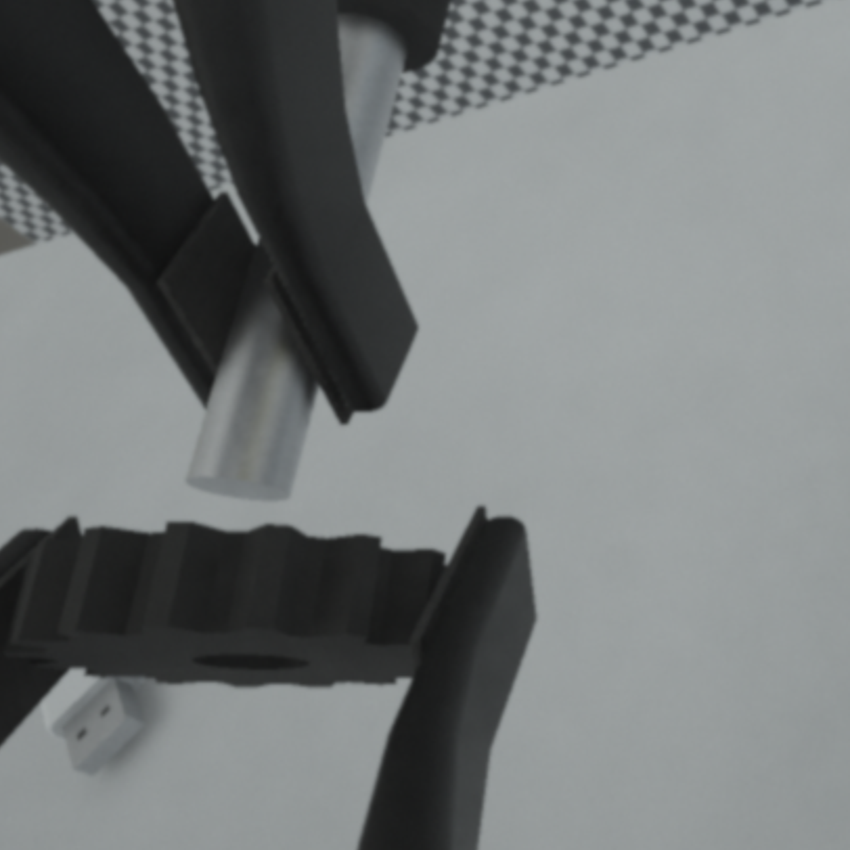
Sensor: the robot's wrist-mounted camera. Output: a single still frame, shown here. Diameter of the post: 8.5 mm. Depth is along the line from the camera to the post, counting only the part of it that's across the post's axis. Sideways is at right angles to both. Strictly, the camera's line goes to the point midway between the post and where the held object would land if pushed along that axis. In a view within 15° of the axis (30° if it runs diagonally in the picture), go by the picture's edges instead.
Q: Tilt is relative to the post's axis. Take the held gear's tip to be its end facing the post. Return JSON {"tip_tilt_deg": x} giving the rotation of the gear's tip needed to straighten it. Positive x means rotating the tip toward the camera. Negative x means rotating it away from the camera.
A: {"tip_tilt_deg": 4}
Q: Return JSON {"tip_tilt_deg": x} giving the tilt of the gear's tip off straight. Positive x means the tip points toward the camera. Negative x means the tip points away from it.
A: {"tip_tilt_deg": -4}
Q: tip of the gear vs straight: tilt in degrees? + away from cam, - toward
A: +4°
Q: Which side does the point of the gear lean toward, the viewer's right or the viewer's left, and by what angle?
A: The viewer's left, 4°
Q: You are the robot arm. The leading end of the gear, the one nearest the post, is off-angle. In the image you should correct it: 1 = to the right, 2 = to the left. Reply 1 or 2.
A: 1
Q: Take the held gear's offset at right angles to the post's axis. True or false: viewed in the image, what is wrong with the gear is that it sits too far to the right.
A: True
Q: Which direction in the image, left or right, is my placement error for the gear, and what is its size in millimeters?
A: Right, 4 mm
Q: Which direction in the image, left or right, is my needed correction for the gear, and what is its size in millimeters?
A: Left, 4 mm
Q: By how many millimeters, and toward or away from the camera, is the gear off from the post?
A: 2 mm away from the camera.
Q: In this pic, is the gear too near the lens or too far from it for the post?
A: Too far
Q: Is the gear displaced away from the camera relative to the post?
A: Yes
